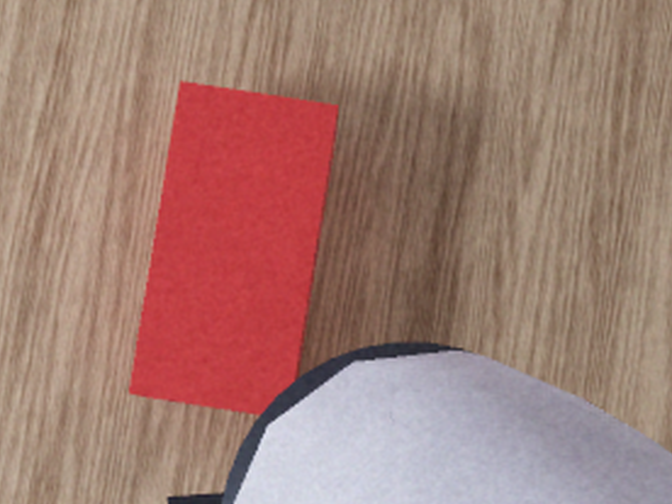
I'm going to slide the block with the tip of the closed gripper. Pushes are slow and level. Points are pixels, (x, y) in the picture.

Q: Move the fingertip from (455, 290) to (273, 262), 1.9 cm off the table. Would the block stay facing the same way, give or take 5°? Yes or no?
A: Yes
